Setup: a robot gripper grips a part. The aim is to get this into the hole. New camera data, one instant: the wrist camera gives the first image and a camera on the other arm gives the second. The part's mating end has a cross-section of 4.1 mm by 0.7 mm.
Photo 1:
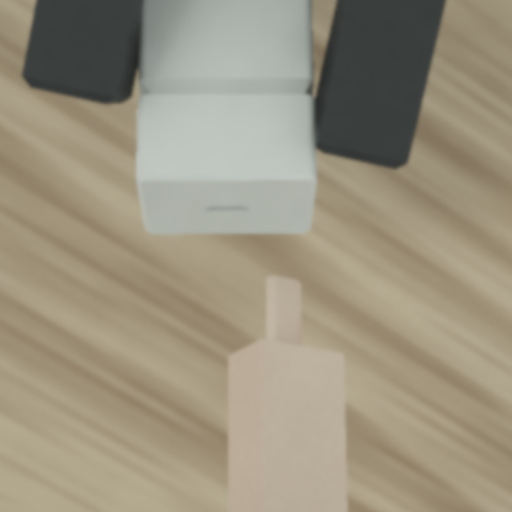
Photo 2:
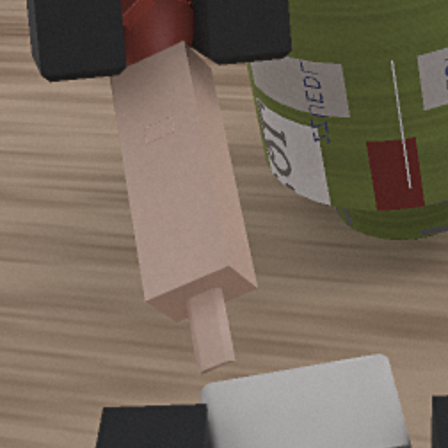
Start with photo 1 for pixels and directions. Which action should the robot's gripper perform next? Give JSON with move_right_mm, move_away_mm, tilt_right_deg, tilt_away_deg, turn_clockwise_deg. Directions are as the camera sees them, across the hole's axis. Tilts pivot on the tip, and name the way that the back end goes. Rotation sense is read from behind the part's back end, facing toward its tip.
{"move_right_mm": -5.8, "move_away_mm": -4.0, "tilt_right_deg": 0, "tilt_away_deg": -1, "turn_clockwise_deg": -30}

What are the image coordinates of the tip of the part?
[285, 279]

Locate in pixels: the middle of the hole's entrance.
[227, 208]

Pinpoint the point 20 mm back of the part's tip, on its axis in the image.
[287, 471]

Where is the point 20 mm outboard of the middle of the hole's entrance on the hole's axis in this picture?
[228, 399]

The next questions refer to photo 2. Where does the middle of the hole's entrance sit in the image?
[289, 398]

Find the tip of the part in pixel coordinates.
[215, 367]

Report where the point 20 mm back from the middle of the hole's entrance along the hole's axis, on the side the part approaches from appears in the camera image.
[249, 217]

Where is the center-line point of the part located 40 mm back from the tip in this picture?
[156, 49]

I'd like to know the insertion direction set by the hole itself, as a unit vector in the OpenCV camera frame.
[0.24, 0.79, -0.56]

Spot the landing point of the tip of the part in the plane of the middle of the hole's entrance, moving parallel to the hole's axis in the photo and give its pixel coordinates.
[227, 425]

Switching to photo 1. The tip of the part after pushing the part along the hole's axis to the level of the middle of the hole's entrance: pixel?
[284, 223]
